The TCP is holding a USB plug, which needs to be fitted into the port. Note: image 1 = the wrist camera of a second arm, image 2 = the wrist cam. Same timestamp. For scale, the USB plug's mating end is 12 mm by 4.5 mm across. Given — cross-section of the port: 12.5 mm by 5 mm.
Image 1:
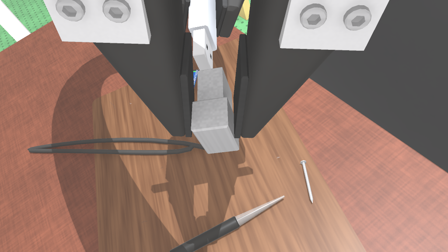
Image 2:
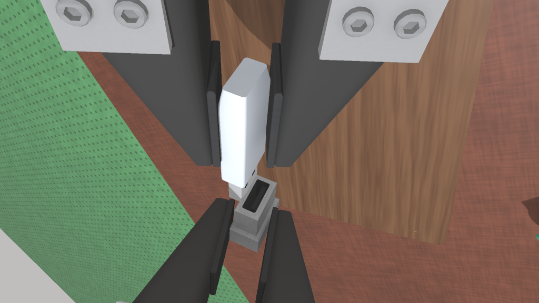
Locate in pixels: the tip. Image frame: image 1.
(203, 64)

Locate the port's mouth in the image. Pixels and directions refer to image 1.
(215, 81)

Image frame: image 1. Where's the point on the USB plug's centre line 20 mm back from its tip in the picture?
(203, 24)

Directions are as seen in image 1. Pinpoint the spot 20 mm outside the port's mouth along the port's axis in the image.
(214, 39)

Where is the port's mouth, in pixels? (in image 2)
(256, 195)

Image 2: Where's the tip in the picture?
(243, 185)

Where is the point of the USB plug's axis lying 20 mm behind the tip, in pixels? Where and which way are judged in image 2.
(243, 149)

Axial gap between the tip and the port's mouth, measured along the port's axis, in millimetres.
7 mm

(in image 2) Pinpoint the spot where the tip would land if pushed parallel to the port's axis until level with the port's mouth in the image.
(243, 195)

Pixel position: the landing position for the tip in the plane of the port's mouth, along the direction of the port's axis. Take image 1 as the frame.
(203, 80)

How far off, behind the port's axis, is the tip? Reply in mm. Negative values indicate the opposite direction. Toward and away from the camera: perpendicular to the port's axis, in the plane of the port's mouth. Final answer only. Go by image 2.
0

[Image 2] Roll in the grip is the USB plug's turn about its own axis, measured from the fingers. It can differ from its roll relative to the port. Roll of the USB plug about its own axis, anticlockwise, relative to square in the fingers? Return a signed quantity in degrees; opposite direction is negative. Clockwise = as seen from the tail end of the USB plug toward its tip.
-25

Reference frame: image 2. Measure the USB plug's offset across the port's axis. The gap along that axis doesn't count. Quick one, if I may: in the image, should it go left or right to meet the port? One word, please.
right

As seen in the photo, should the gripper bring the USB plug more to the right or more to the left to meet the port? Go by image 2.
It should bring it more to the right.

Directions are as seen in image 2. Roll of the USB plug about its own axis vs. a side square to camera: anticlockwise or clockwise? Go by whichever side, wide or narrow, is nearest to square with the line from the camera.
clockwise

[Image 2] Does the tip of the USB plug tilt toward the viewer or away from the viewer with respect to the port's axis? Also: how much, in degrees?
0°

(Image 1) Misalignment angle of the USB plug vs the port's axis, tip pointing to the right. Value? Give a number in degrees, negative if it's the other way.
0
